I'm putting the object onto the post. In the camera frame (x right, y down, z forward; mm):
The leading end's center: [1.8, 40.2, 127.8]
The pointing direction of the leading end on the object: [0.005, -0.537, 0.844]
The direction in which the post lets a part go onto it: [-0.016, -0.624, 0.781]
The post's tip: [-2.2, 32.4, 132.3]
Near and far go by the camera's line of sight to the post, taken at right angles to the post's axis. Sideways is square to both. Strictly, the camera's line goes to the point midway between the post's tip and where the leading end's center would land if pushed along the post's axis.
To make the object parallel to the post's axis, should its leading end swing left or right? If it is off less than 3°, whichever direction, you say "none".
none
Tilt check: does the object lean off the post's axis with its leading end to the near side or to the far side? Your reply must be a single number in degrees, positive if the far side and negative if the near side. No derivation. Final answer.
6
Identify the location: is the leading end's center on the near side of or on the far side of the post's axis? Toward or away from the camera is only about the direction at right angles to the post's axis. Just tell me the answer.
far side
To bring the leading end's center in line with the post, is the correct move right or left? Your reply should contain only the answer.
left
